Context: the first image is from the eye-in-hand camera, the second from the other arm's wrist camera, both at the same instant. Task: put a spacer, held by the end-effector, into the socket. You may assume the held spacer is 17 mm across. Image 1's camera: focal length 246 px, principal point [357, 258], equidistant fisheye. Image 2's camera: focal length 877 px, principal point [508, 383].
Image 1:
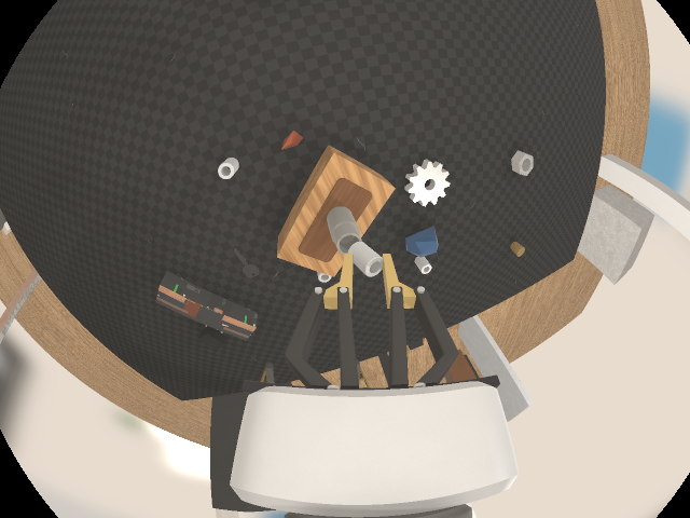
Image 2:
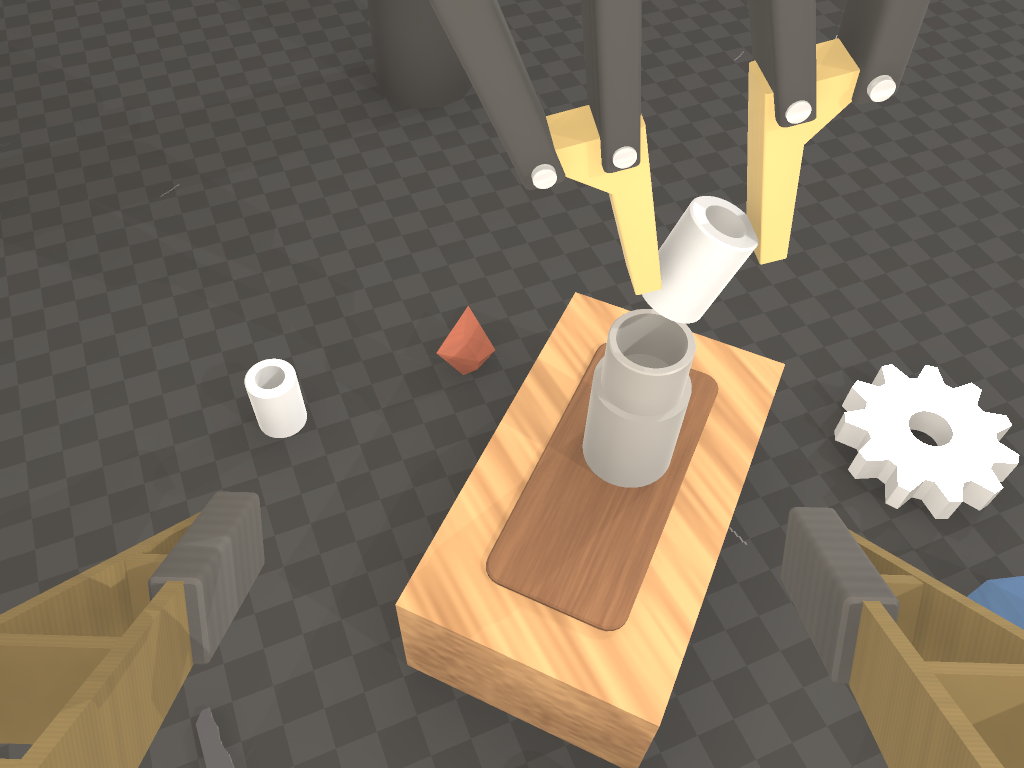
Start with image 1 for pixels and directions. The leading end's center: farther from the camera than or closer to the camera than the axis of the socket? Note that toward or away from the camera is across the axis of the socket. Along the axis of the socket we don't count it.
Closer
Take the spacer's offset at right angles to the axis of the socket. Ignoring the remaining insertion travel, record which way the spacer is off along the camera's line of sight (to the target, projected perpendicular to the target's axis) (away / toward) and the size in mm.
Toward, 0.9 mm
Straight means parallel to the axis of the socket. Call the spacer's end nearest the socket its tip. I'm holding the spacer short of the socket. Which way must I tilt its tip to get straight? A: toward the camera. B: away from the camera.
B
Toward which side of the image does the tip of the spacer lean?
Left
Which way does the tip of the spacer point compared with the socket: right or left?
Left
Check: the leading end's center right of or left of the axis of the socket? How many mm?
Right, 3.6 mm
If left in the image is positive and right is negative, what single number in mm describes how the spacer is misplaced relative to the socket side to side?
-3.6 mm
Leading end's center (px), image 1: [356, 251]
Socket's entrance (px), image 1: [349, 244]
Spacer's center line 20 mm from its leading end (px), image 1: [372, 264]
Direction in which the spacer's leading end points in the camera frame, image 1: [-0.55, -0.51, 0.67]
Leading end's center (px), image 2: [671, 295]
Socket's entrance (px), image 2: [652, 340]
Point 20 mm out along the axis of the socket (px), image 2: [665, 282]
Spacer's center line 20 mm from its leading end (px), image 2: [716, 234]
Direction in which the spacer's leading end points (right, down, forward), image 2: [-0.36, 0.60, 0.71]
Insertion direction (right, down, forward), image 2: [-0.02, 0.61, 0.79]
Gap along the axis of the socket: 13.2 mm
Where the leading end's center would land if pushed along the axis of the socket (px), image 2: [662, 333]
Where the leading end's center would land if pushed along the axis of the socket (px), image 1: [353, 242]
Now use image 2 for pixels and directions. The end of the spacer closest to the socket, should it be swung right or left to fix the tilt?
It should be swung right.
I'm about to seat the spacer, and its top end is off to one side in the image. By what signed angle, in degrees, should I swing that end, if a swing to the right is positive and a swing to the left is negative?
-18°
